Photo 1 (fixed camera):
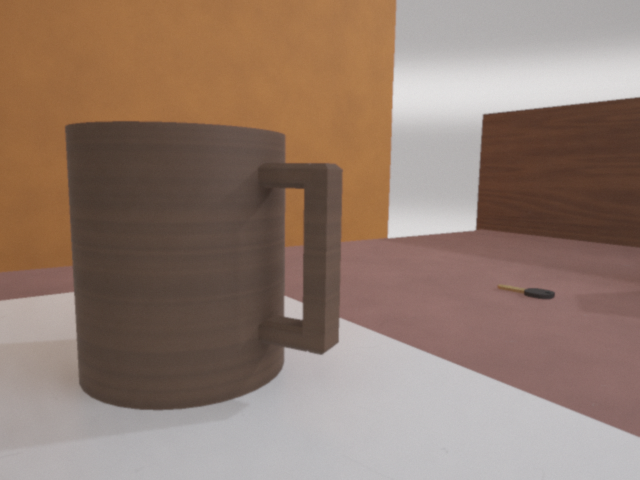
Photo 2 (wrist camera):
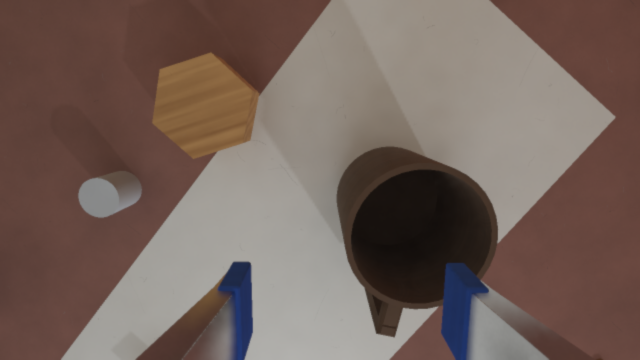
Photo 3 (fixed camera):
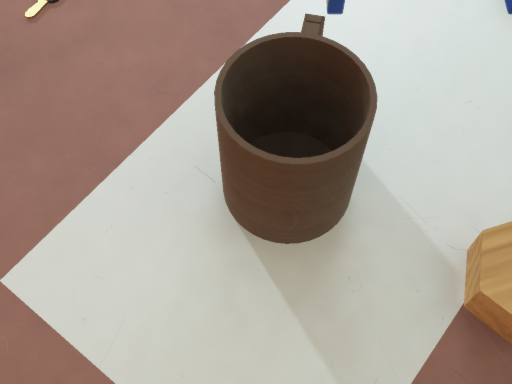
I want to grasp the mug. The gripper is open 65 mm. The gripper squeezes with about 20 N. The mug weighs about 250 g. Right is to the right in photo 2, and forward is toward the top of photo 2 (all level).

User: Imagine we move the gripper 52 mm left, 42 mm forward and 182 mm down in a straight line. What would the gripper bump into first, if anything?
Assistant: The mug
